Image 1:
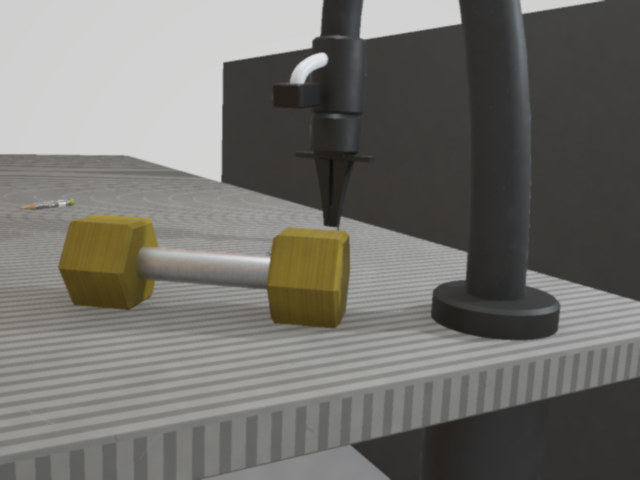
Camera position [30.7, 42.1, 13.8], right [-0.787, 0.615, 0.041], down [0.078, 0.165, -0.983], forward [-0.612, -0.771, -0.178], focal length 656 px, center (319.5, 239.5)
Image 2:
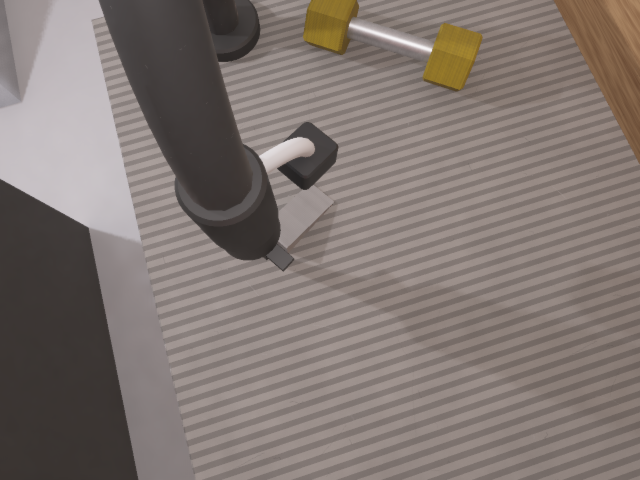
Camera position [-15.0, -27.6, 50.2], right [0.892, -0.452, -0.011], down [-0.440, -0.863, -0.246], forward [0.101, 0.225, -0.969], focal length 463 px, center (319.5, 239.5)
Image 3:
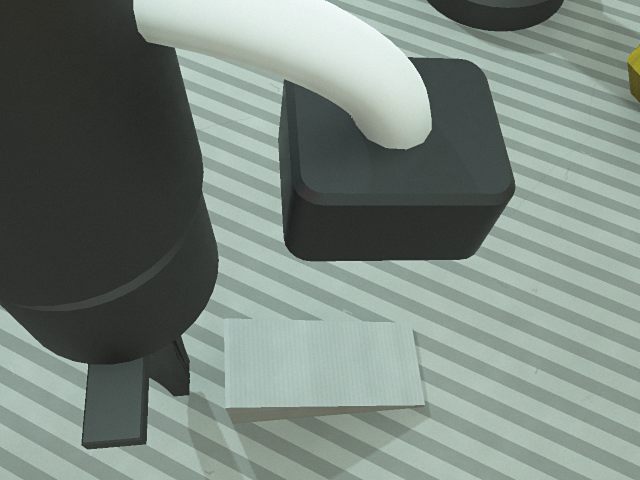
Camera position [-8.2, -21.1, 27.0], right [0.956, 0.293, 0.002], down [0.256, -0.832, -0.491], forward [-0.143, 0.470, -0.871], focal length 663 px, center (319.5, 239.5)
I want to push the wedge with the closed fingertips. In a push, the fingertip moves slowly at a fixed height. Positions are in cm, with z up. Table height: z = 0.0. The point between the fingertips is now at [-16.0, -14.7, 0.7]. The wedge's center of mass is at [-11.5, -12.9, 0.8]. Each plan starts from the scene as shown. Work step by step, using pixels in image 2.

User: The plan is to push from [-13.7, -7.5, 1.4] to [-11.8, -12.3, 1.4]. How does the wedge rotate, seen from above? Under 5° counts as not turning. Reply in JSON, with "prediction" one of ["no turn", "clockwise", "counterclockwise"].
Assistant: Center of mass: [293, 222]
Path: [254, 187] to [288, 216]
The line of the push goes through the center of mass.
That leaves almost no lever to turn it.
Answer: {"prediction": "no turn"}

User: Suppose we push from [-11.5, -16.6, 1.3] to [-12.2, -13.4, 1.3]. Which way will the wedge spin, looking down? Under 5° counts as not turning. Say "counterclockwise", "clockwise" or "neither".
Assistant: Center of mass: [293, 222]
Path: [308, 249] to [289, 227]
Looking along the push, its line passes 0.7 cm left of the center of mass.
Pushing on the left turns it clockwise.
Answer: clockwise
